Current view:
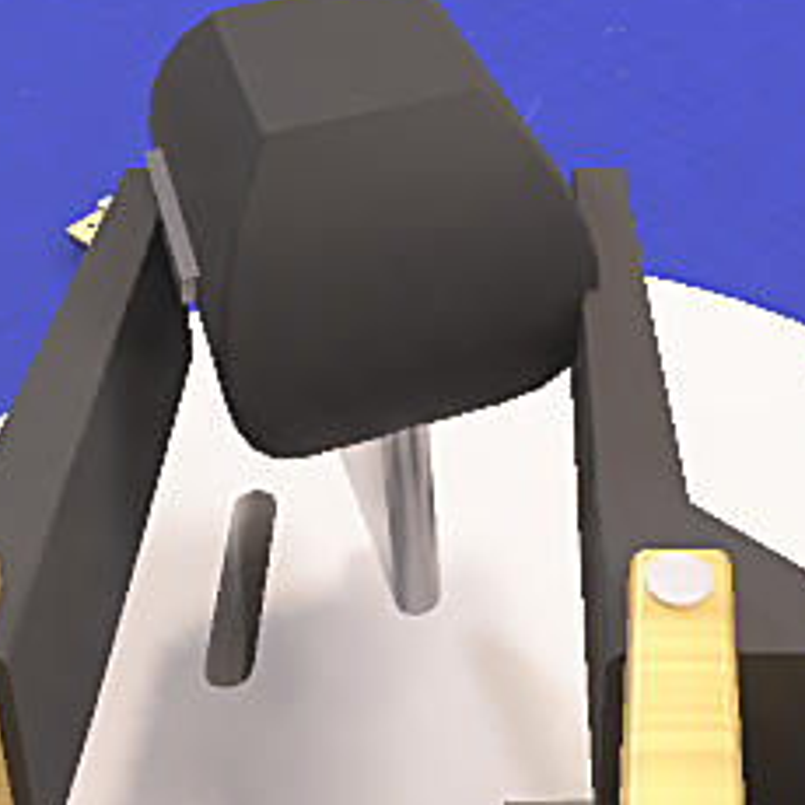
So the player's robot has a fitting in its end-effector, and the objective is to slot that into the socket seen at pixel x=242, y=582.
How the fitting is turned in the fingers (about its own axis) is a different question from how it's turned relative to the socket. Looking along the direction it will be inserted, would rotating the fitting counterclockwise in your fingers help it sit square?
No
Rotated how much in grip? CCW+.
+20°
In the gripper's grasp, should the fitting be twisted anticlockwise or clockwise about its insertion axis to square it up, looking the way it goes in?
Clockwise
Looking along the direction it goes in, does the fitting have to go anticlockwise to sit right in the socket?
No
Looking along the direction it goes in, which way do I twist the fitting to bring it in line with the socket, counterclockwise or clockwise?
Twist it 18° clockwise.
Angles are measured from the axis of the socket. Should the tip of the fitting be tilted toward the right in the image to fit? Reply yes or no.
no
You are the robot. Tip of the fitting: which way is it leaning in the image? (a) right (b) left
a
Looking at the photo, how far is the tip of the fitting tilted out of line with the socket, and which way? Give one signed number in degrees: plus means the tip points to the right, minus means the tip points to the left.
2°
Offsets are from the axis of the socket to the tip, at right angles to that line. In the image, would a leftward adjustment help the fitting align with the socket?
Yes
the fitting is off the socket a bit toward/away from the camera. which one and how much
toward, 5.8 mm
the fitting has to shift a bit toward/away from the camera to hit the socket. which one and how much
away, 5.8 mm
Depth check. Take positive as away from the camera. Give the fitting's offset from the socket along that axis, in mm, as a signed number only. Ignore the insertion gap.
-5.8
